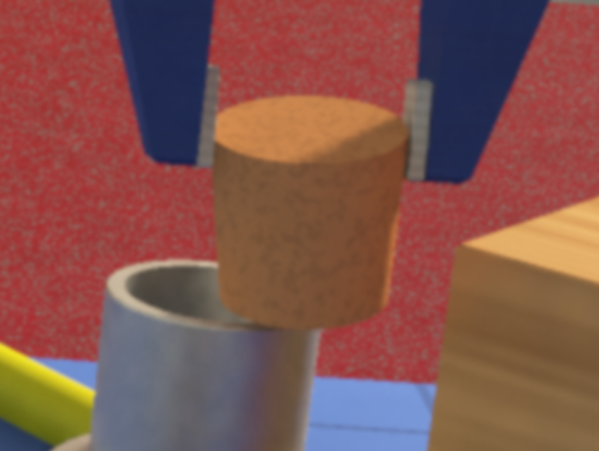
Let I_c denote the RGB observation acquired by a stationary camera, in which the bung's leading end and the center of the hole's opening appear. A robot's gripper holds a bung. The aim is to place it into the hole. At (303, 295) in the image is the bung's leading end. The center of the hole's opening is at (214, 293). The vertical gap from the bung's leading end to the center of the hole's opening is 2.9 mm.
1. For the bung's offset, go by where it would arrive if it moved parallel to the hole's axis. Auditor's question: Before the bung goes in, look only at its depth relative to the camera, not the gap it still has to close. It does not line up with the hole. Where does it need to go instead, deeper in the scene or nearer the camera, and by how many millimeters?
Deeper in the scene, 5.1 mm
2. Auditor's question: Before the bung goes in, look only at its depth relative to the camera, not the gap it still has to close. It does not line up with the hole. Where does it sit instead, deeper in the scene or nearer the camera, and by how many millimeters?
Nearer the camera, 5.1 mm
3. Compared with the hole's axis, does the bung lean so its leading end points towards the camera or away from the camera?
Away
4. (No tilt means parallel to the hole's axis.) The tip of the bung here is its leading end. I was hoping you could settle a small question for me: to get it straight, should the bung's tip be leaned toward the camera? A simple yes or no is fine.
Yes
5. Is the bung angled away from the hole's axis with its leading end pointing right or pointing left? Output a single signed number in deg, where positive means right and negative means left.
5.0
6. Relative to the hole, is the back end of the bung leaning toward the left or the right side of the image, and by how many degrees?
Toward the left side, 5.0 degrees
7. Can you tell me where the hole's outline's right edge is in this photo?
(304, 303)
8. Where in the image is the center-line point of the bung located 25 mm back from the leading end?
(308, 133)
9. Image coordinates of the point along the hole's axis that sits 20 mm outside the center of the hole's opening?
(228, 163)
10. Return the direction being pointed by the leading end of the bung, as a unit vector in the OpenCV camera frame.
[0.02, 0.91, 0.41]
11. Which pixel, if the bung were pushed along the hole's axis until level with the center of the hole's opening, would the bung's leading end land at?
(300, 313)
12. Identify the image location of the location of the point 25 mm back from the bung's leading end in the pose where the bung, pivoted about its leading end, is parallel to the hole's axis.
(324, 129)
